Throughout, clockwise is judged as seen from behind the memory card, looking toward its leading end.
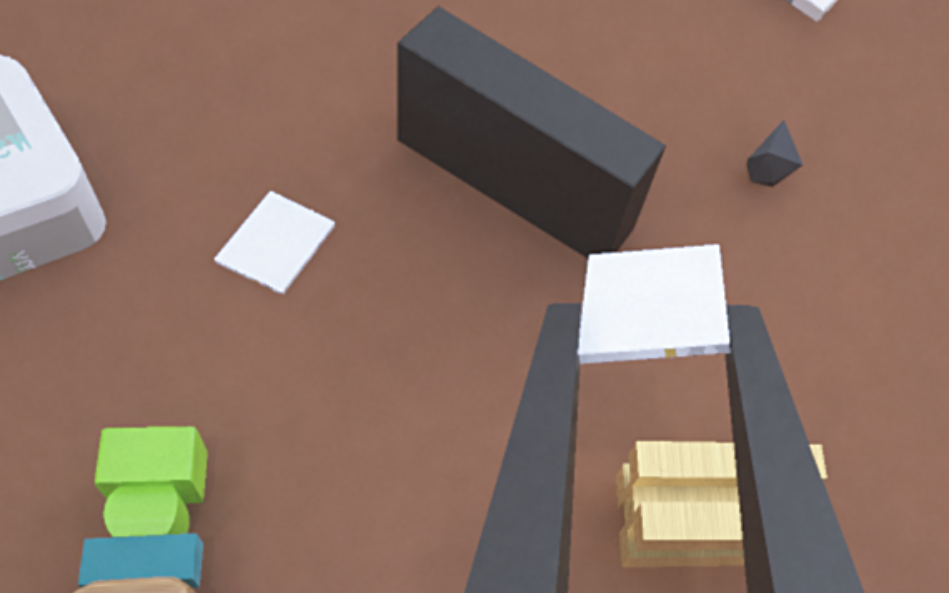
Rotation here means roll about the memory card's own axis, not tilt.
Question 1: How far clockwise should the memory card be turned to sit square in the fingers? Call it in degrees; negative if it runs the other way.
7
